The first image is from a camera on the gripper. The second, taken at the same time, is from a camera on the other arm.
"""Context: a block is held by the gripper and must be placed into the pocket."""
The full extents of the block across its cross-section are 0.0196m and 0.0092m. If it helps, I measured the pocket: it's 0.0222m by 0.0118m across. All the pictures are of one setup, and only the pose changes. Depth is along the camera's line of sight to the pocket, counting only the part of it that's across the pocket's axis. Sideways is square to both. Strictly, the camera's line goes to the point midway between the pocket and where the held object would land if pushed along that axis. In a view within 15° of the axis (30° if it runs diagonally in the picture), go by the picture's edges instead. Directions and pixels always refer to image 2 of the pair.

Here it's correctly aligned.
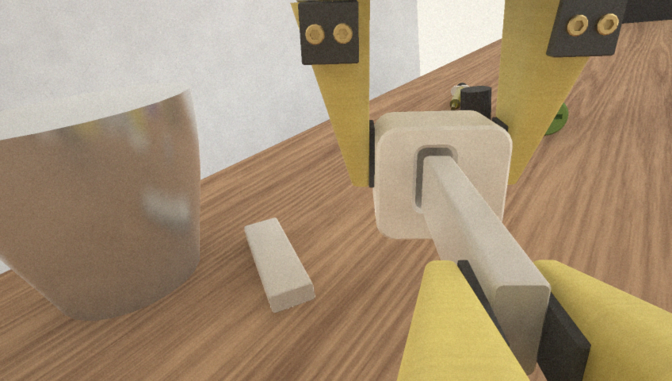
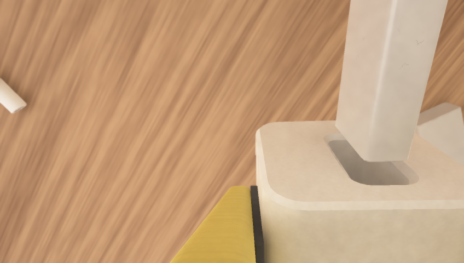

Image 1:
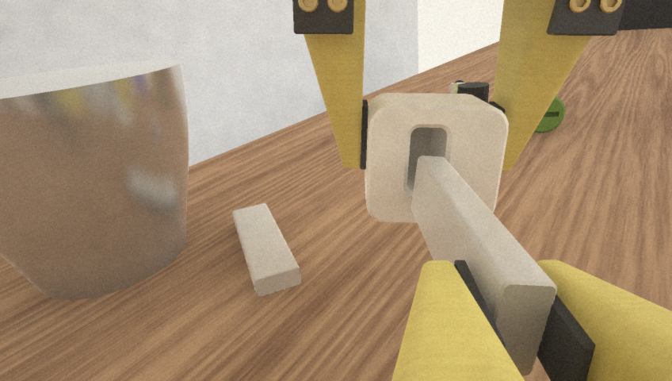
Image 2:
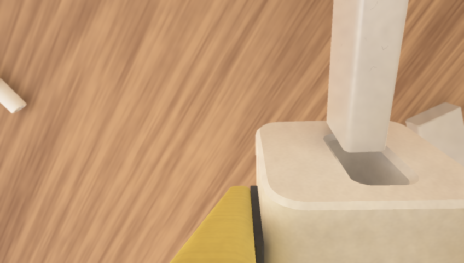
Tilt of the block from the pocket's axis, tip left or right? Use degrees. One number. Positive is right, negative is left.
2.3
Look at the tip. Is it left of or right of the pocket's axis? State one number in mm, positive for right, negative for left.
-3.4
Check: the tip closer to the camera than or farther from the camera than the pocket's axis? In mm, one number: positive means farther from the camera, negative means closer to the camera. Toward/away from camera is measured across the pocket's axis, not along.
6.3

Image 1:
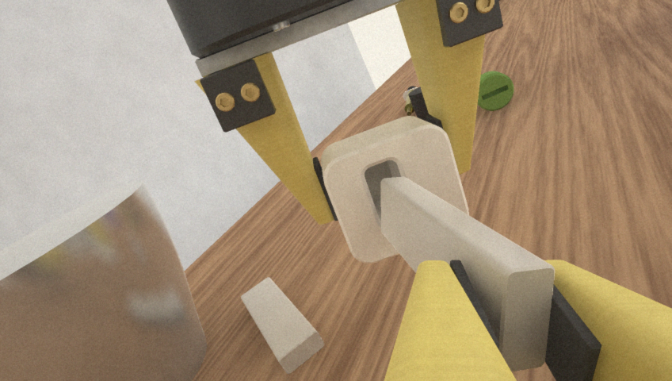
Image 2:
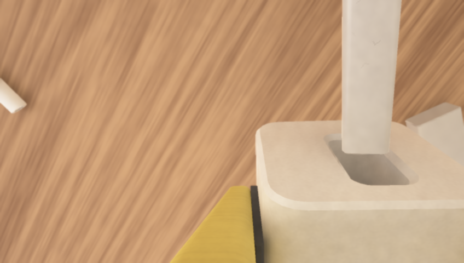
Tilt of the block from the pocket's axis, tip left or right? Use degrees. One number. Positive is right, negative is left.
6.0
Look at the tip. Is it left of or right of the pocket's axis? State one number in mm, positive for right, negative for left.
-1.2
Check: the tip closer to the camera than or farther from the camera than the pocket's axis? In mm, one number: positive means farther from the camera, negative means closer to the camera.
2.7

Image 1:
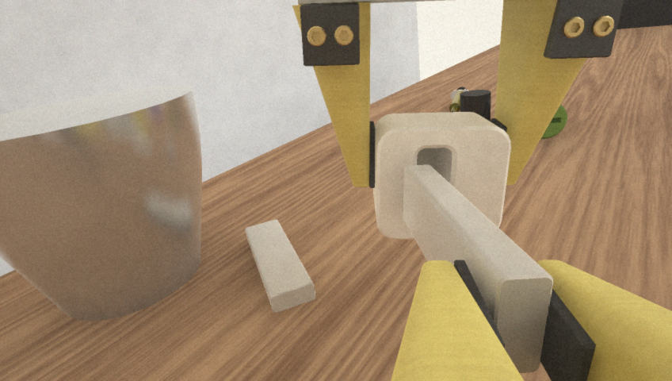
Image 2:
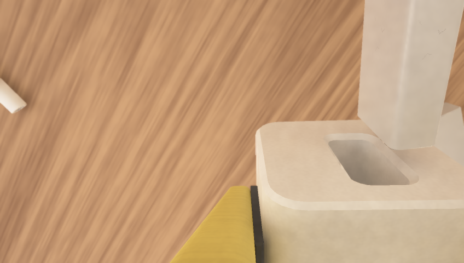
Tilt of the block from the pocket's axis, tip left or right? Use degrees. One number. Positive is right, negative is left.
3.9
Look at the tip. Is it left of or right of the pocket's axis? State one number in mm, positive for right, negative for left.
4.5
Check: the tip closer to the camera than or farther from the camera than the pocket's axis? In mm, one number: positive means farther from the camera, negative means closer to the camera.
5.3

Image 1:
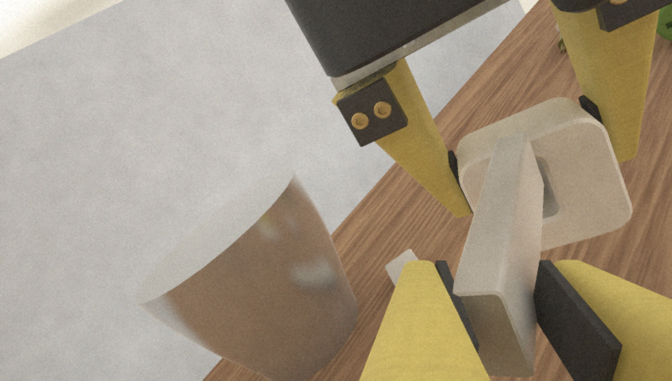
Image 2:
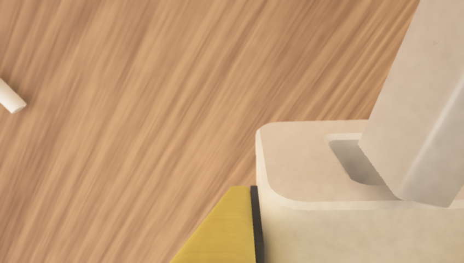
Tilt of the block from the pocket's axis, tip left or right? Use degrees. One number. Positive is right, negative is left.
-12.0
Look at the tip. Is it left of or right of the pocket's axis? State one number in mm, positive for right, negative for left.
6.3
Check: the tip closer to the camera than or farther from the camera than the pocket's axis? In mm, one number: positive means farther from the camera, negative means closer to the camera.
-11.4

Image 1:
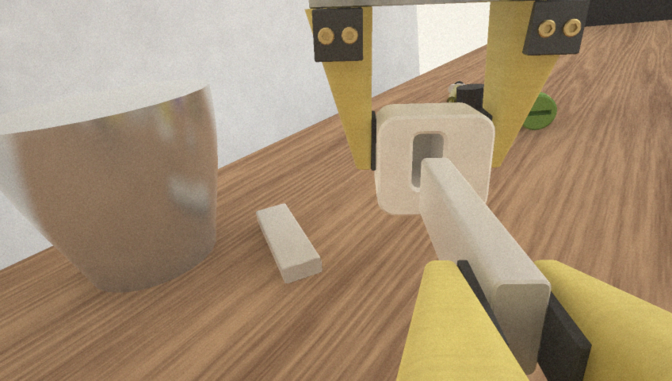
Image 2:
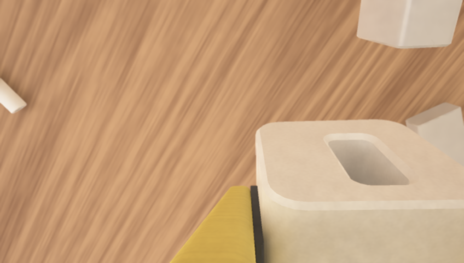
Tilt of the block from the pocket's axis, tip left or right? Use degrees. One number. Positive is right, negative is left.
0.3
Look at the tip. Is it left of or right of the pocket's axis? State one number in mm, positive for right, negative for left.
2.1
